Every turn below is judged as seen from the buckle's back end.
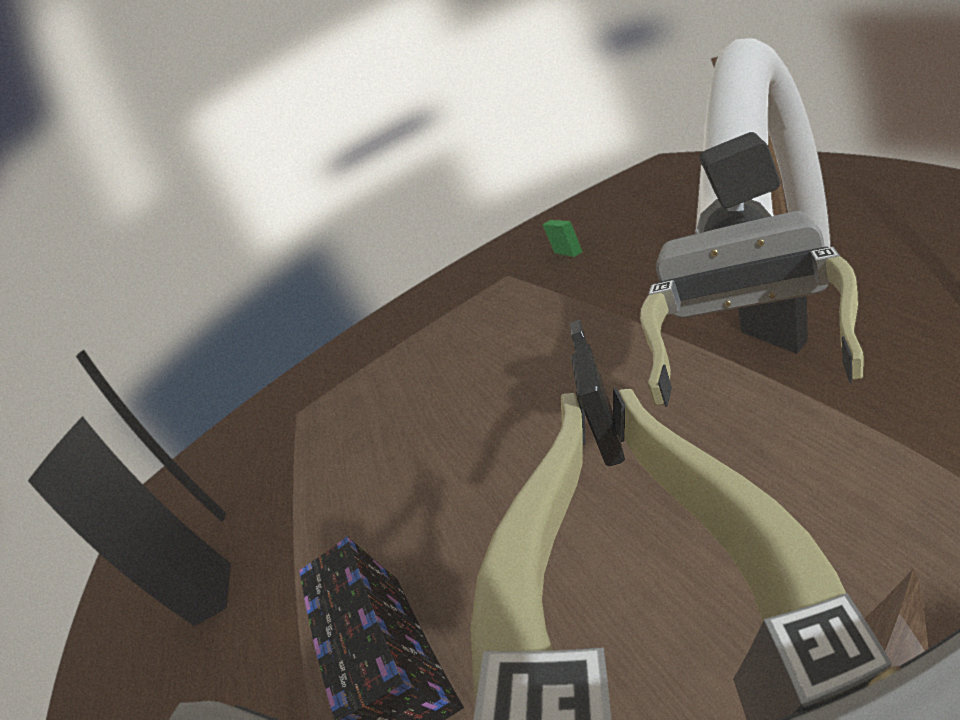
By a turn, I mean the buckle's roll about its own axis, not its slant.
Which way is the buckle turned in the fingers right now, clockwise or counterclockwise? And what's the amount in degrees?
Counterclockwise, 18°
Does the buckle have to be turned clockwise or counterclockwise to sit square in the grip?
Clockwise
